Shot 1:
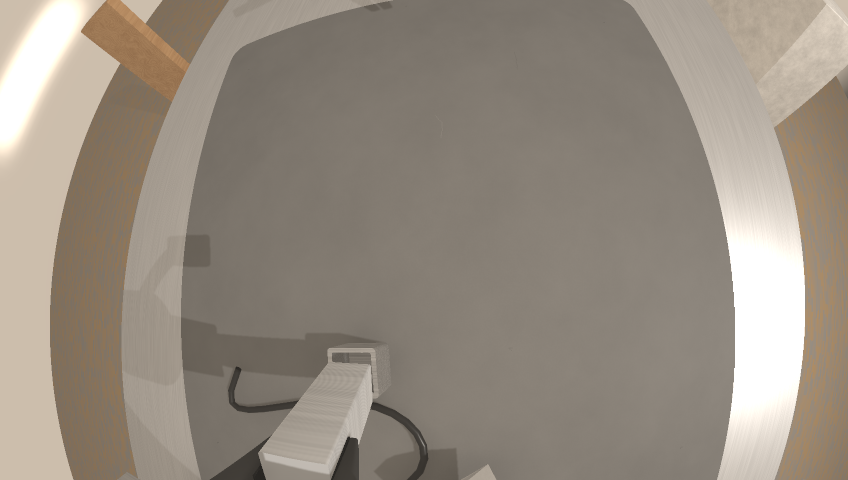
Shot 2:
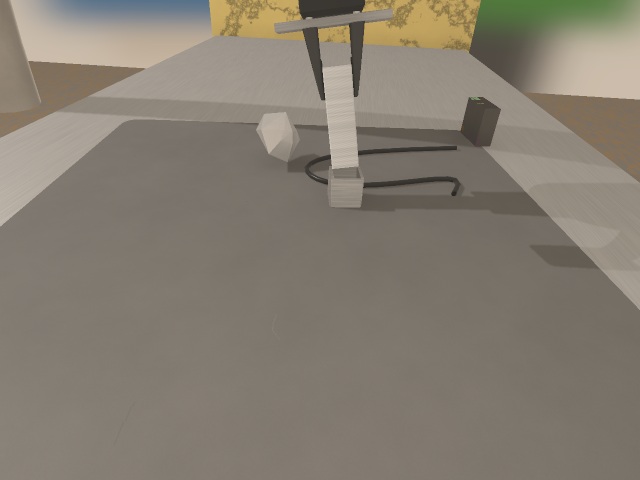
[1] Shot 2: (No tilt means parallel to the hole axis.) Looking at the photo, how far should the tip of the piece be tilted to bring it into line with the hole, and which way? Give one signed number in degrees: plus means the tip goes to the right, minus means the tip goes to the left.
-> -10°

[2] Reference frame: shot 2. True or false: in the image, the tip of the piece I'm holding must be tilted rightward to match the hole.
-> False

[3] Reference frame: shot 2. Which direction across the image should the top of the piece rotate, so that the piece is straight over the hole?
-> Right

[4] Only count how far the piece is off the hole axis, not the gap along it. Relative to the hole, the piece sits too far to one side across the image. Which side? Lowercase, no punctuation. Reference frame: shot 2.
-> left

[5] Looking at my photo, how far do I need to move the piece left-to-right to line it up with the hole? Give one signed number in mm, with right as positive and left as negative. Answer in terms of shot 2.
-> +1.4 mm

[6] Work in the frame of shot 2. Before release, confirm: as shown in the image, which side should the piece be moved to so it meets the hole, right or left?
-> Right

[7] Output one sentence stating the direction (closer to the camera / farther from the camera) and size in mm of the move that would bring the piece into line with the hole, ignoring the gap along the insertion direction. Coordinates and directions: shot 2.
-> Move it 3.8 mm closer to the camera.

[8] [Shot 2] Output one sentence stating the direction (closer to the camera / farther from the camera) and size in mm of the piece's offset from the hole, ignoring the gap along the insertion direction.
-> The piece is 3.8 mm farther from the camera.

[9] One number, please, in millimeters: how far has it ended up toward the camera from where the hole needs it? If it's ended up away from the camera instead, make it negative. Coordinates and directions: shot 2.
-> -3.8 mm

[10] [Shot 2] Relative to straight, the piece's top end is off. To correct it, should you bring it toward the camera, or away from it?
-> toward
